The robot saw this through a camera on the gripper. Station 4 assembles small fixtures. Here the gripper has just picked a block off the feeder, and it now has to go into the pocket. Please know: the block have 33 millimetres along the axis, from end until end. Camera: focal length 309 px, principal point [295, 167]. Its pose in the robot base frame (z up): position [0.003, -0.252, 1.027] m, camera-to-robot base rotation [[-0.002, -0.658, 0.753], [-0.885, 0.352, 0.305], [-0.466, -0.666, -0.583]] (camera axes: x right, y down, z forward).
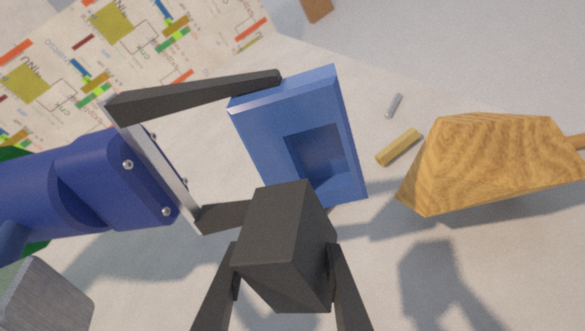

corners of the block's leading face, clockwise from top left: [257, 187], [307, 178], [336, 232], [291, 237]
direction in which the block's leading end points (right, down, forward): [0.16, -0.68, 0.72]
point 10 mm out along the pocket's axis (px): [321, 176]
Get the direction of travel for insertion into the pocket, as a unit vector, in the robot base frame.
[1.00, 0.00, -0.07]
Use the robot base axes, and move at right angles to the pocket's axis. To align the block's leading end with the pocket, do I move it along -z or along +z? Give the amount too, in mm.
+z, 1.8 mm
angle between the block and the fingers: 19°
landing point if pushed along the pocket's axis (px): [299, 174]
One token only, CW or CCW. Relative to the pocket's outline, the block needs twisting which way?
CW
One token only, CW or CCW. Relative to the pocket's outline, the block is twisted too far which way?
CCW
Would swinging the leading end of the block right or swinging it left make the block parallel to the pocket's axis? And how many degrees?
left, 8°
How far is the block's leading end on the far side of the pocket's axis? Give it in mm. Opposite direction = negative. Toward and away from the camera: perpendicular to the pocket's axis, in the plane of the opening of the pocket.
6.5
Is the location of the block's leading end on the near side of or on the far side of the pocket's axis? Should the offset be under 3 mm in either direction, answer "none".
far side
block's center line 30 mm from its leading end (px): [284, 282]
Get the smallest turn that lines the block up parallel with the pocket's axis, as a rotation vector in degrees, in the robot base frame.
[1, 1, 9]
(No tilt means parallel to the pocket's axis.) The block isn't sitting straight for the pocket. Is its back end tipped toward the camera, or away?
Away
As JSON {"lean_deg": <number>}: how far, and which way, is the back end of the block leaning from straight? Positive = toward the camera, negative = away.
{"lean_deg": -5}
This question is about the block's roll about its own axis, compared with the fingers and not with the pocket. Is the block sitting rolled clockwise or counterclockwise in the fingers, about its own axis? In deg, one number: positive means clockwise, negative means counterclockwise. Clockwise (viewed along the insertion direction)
-26
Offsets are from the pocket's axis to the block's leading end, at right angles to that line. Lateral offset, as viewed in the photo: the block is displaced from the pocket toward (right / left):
Left
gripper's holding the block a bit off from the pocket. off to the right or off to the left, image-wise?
to the left
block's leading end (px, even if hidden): [298, 211]
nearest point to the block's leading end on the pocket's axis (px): [322, 199]
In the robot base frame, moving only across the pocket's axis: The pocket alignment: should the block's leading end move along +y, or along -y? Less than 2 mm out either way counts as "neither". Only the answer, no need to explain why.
-y
